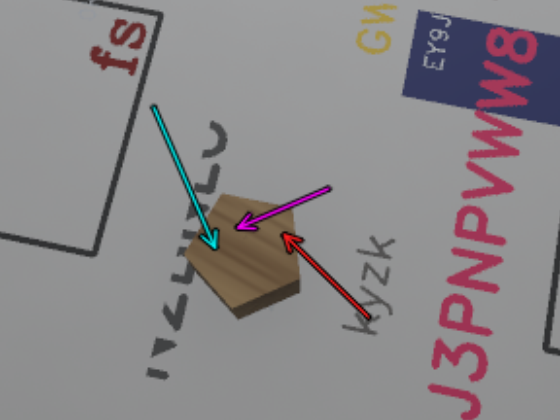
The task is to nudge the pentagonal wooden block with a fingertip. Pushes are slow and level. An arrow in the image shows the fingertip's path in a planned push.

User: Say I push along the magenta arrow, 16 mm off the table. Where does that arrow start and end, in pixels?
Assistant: From (328, 188) to (238, 227)

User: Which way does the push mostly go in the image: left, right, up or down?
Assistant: left

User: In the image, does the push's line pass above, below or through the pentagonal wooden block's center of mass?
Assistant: Above it

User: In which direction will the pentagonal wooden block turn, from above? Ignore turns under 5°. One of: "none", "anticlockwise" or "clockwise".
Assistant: anticlockwise
